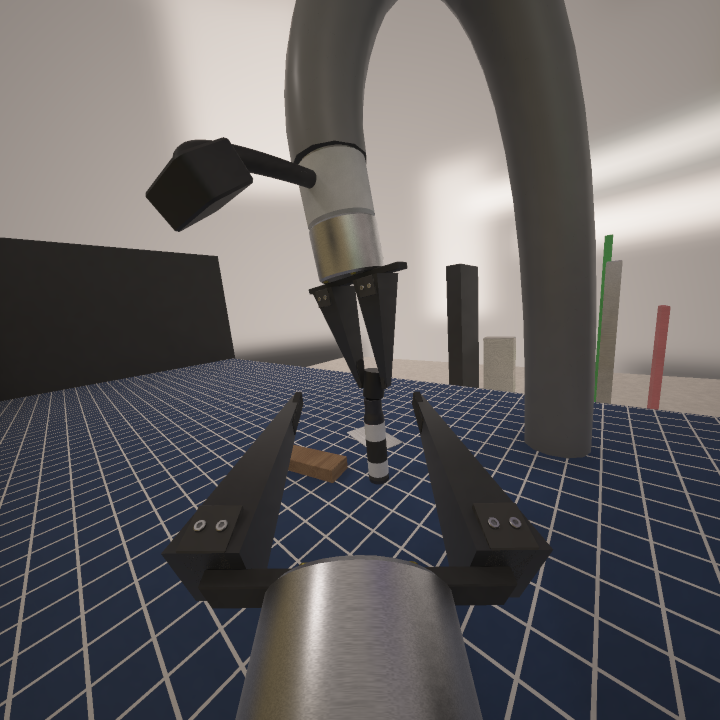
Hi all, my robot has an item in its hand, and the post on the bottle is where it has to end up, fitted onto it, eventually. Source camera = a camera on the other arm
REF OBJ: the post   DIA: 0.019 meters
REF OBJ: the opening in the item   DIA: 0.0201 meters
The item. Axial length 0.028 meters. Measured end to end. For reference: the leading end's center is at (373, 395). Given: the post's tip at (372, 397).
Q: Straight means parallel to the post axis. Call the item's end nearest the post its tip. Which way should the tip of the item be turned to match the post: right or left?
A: Right
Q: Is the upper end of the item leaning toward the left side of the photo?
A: No
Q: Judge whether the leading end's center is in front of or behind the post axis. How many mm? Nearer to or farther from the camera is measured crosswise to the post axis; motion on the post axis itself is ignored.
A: Unclear from this view: somewhere between 3 mm in front and 12 mm behind. I'd look again from closer, or from another side.
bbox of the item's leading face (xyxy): [362, 392, 383, 399]
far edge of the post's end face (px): (372, 395)
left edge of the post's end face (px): (363, 398)
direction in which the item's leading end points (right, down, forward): [-0.06, 0.98, 0.18]
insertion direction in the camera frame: [0.09, 0.98, 0.18]
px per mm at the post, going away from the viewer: 0.3
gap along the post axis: 2 mm
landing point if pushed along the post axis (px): (373, 397)
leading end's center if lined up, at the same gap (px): (372, 396)
